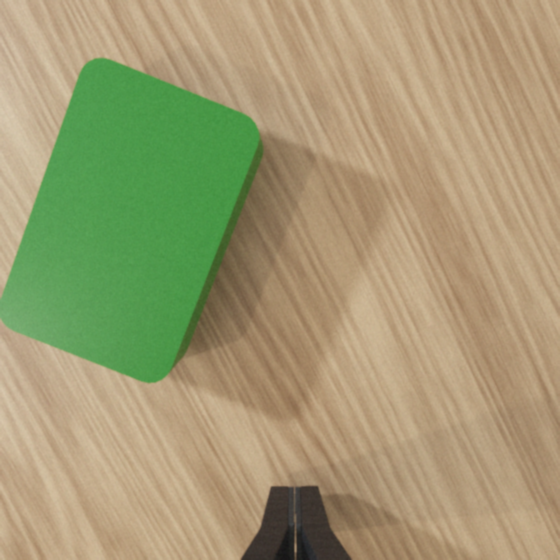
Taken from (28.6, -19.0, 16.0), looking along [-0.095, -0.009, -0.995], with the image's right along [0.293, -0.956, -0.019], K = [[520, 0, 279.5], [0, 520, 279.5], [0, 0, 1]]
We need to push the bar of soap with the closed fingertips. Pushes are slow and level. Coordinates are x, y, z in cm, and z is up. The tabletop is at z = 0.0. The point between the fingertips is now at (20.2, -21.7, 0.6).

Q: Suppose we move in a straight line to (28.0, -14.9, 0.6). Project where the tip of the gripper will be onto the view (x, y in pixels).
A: (154, 209)

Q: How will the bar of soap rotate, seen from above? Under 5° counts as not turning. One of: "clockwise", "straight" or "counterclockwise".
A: straight

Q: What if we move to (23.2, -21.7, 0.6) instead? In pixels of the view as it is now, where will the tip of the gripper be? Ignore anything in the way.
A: (324, 426)
